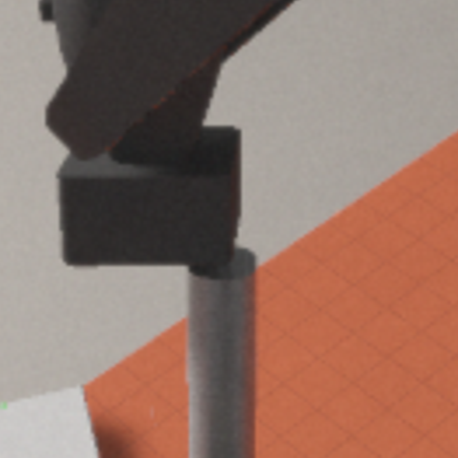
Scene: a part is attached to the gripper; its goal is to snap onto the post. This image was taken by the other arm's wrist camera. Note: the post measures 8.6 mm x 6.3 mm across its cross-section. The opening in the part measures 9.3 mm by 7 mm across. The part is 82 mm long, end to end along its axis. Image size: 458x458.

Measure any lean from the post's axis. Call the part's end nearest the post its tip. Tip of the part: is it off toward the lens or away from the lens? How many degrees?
Toward the lens, 3°

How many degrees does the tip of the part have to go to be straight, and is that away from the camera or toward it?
3°, away from the camera

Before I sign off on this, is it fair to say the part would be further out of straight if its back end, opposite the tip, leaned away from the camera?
Yes

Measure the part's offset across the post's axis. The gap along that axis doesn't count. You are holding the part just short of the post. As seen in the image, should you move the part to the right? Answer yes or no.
Yes

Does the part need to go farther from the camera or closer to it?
Closer to the camera, by 4.8 mm.
